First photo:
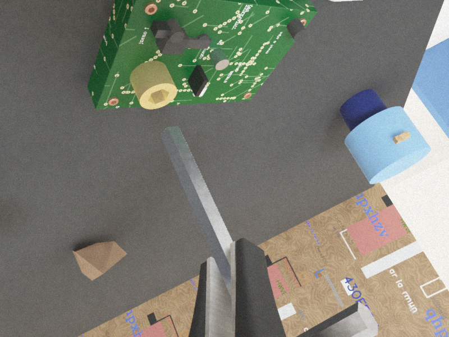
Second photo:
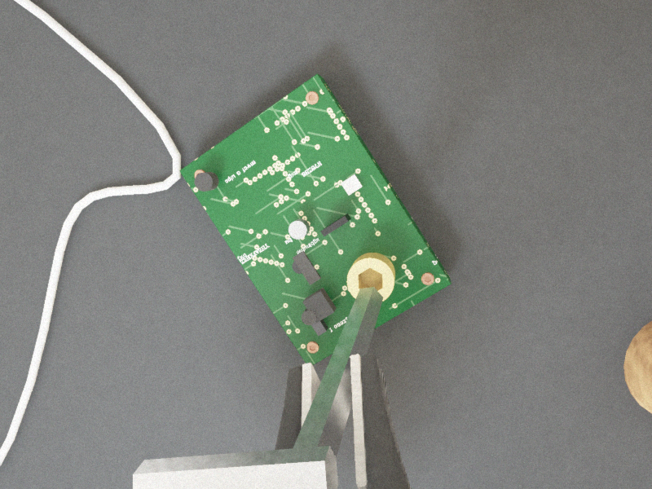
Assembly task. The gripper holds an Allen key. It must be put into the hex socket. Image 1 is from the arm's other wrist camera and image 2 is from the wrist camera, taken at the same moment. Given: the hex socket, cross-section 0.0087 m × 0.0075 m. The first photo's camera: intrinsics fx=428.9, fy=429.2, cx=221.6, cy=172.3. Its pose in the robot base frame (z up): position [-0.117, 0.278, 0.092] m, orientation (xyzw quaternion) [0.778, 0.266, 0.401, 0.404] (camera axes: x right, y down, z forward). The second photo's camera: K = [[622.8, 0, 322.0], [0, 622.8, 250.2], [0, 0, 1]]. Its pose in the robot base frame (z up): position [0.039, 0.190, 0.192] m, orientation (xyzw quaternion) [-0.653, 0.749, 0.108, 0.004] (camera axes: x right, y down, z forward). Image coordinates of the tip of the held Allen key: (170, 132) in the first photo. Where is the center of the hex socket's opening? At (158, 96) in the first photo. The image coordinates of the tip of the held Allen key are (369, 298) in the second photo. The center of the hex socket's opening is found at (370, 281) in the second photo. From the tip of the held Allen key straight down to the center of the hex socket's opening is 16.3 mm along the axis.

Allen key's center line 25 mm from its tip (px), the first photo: (196, 189)
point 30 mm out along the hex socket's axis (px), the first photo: (189, 164)
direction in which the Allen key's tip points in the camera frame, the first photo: [-0.40, -0.79, 0.46]
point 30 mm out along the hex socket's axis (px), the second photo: (362, 304)
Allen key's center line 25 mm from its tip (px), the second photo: (357, 332)
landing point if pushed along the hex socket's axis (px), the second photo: (373, 286)
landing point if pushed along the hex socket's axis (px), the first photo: (154, 96)
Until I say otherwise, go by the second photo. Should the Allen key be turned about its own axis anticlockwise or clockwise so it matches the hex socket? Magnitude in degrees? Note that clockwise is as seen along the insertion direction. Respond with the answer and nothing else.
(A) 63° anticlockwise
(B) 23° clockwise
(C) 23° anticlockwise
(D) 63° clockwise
C
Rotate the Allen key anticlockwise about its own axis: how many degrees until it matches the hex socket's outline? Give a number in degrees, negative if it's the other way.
23
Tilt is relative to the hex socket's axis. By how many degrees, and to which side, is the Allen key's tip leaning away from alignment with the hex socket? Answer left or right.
3 degrees, right
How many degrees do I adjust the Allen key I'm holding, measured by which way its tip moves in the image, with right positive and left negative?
-3°
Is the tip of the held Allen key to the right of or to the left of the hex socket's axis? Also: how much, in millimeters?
1 mm right
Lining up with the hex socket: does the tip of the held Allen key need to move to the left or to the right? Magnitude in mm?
1 mm left
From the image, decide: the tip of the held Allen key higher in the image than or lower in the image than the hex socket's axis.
lower
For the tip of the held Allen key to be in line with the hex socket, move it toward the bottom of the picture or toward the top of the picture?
up
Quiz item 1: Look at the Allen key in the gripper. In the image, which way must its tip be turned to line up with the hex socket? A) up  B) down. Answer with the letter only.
B
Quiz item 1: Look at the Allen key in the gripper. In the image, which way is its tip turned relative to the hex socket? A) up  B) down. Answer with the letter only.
A
